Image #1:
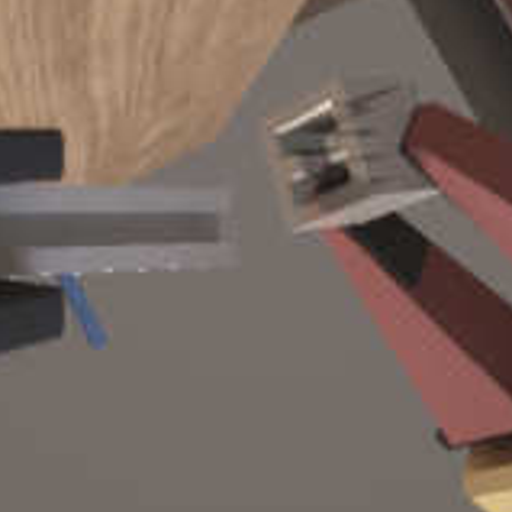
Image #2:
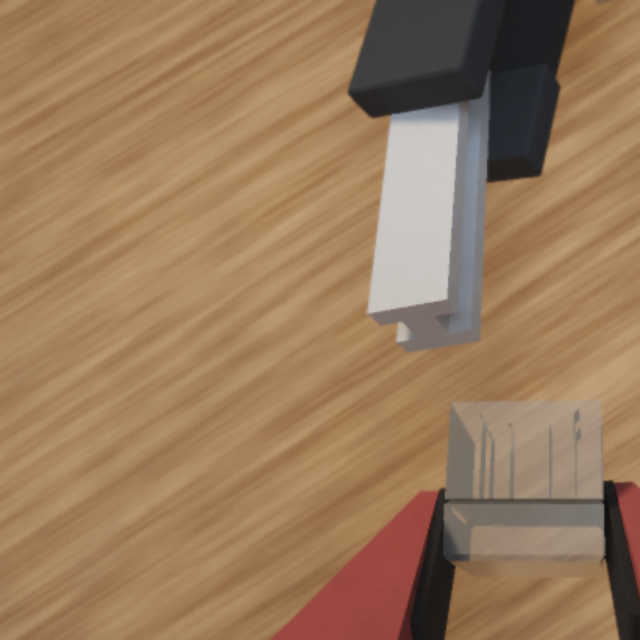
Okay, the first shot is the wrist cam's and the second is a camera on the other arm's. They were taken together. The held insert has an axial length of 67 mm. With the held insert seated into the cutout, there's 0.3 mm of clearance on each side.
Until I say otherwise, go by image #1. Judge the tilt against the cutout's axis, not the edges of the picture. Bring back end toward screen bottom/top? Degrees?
Toward screen bottom, 4°

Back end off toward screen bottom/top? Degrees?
Toward screen top, 4°

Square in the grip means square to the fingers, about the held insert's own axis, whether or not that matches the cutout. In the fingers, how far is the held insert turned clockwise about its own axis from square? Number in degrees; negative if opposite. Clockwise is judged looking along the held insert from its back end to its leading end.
-9

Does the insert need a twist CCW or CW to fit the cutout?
It needs a 13° twist CCW.

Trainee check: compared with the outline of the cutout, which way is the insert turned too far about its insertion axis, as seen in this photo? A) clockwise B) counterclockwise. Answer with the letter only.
A

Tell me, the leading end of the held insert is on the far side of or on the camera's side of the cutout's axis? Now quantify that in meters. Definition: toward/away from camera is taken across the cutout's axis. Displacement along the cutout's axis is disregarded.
Far side, 0.0152 m

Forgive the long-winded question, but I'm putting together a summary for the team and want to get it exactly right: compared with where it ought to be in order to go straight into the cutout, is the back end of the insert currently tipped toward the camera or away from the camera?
Away

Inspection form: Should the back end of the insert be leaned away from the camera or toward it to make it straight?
The back end should be leaned 2° toward the camera.
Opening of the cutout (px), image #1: x=312, y=156
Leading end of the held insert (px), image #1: x=209, y=228
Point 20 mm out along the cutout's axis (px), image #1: x=239, y=159
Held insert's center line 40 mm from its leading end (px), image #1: x=24, y=231
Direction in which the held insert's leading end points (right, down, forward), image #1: [0.74, 0.07, 0.67]
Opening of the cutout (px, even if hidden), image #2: x=532, y=424
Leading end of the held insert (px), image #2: x=425, y=327
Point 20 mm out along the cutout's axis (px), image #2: x=533, y=320
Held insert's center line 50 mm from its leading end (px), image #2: x=442, y=114
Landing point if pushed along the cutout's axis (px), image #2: x=419, y=410
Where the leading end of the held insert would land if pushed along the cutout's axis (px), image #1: x=263, y=222

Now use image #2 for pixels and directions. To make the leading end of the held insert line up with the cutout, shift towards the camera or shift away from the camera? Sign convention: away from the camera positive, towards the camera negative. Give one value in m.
0.0050
